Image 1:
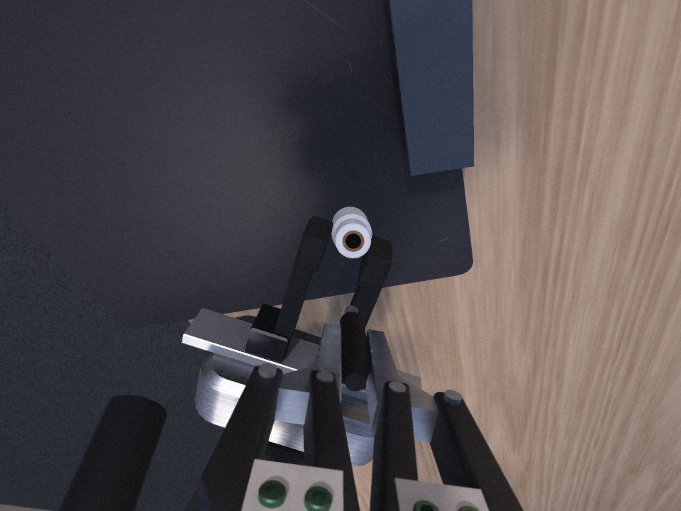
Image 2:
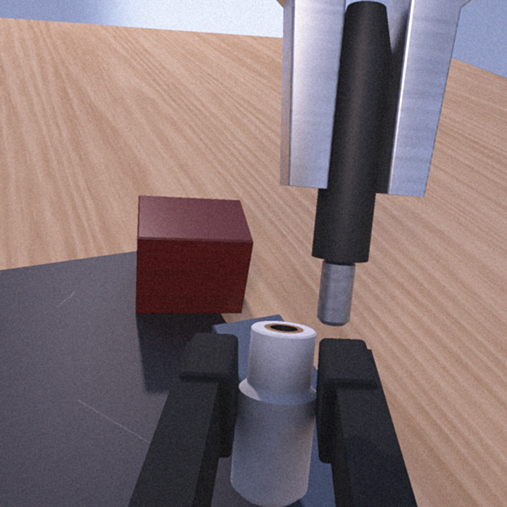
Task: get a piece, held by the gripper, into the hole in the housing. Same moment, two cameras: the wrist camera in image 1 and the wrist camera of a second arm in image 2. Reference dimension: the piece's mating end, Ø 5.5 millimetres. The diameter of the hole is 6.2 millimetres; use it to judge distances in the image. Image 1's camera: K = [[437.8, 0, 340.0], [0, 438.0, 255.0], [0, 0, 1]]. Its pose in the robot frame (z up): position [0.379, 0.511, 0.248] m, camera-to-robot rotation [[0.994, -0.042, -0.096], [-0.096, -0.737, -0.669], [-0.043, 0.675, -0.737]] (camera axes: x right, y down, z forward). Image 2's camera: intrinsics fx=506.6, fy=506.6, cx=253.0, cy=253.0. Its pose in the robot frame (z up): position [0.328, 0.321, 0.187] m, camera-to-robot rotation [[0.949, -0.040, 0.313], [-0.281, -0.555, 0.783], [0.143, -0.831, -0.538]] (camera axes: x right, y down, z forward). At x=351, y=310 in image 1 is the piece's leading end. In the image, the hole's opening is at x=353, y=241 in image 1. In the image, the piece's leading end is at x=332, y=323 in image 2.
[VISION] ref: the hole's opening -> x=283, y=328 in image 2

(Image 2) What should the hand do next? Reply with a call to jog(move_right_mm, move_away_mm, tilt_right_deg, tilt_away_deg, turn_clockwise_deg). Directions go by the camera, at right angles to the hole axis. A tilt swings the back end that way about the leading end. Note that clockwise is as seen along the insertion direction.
jog(-9.0, 25.2, 0, 2, 0)

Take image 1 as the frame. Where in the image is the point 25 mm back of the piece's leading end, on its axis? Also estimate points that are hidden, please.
x=353, y=340

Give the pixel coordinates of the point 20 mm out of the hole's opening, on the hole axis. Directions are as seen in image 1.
x=355, y=253

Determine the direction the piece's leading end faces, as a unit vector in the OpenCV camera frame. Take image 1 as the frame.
[0.00, -0.29, 0.96]

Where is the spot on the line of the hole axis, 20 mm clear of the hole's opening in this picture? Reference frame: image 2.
x=292, y=237

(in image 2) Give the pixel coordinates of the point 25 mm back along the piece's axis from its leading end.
x=348, y=172

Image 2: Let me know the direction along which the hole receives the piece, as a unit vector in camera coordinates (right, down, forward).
[-0.09, 0.99, 0.08]

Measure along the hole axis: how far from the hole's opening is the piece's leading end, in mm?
7.6 mm

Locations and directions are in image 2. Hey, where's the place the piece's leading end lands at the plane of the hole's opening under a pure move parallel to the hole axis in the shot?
x=327, y=367

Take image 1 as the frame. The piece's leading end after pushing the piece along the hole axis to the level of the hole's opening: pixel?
x=350, y=304
